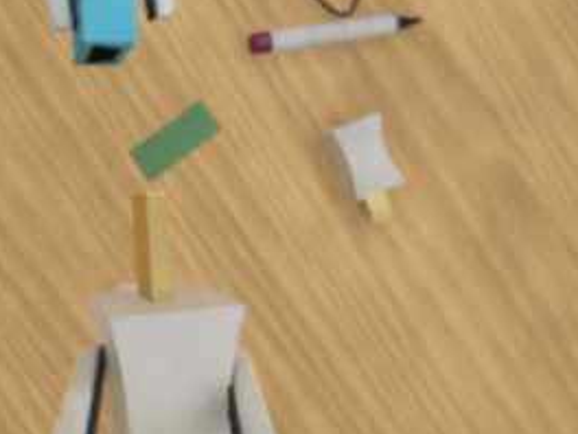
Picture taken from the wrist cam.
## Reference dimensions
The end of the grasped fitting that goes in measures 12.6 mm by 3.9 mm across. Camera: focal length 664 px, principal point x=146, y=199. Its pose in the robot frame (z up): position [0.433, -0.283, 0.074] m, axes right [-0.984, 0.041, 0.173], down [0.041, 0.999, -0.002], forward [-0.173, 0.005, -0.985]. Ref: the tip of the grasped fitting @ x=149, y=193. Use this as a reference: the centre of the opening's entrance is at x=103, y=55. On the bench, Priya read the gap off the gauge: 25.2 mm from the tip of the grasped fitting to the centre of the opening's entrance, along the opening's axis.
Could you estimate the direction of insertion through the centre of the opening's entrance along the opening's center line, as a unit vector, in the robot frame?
[-0.03, -1.00, -0.01]
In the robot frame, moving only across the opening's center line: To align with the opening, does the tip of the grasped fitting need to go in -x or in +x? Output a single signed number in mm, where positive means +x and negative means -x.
+7.2
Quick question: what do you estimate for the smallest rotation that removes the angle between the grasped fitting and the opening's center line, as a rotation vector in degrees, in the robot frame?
[0, 0, -3]
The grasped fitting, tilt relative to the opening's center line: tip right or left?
Left
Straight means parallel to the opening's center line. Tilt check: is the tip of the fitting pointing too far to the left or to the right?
left
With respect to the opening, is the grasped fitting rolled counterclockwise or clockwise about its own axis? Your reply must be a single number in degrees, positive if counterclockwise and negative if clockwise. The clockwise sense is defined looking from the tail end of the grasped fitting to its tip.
-1
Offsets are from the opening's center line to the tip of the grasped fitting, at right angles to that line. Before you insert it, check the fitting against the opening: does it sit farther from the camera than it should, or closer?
Closer
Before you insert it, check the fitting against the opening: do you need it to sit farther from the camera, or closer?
Farther
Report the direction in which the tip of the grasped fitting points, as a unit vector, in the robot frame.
[0.02, -1.00, -0.01]
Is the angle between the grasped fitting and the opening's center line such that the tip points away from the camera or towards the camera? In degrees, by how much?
0 degrees
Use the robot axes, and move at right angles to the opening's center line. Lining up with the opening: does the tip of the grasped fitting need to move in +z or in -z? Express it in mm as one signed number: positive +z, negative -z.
-5.5
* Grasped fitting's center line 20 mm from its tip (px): x=156, y=308
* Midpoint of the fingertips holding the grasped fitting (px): x=163, y=355
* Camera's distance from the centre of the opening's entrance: 12.3 cm
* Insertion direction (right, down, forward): [-0.02, -1.00, 0.01]
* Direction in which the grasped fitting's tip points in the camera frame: [-0.06, -1.00, 0.01]
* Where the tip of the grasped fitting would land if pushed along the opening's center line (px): x=147, y=49
